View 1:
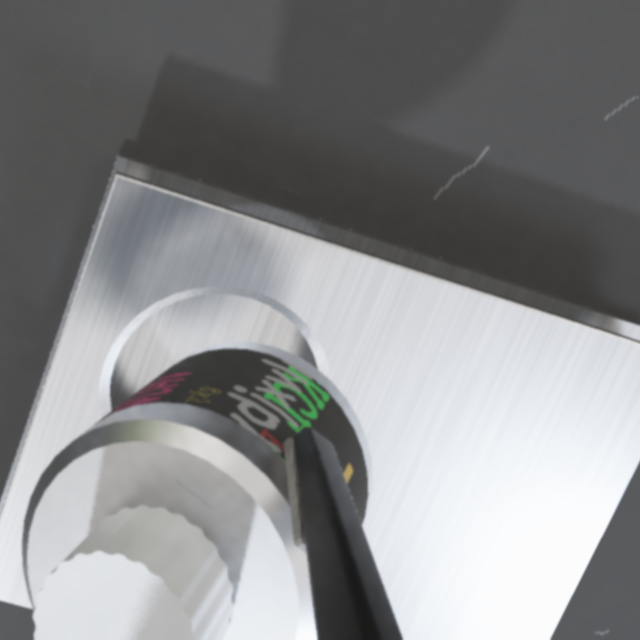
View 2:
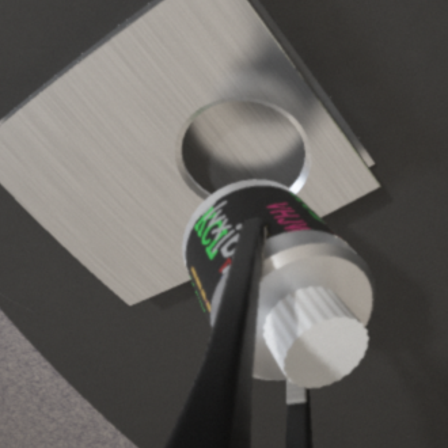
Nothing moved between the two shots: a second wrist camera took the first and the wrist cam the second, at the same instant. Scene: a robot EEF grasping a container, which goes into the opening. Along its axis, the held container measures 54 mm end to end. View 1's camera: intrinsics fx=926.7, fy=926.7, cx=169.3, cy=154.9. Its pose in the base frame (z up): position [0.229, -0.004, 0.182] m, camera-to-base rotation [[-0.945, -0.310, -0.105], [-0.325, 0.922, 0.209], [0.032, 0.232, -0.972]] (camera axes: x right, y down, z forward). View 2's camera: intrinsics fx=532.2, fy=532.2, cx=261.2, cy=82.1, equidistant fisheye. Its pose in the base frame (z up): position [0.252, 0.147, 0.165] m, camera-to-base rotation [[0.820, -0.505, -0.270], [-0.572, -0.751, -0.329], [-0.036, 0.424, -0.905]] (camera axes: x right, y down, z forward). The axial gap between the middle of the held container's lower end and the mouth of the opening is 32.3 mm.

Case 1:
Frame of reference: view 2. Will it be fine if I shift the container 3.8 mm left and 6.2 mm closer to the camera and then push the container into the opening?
Not yet. Swing the container's rear end 20° left and 16° farther from the camera, pivoting on its leading end. Then make that move, and guide it straight in.
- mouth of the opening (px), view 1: [215, 396]
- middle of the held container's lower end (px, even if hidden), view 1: [253, 456]
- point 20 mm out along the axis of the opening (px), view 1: [224, 451]
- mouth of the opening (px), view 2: [242, 158]
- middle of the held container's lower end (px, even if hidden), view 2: [246, 238]
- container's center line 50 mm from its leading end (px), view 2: [318, 342]
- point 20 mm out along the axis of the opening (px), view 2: [238, 194]
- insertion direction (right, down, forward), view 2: [0.04, -0.42, 0.90]
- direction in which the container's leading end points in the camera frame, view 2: [-0.33, -0.19, 0.93]
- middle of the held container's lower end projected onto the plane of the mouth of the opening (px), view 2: [252, 174]
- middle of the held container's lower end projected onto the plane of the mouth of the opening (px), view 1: [233, 365]
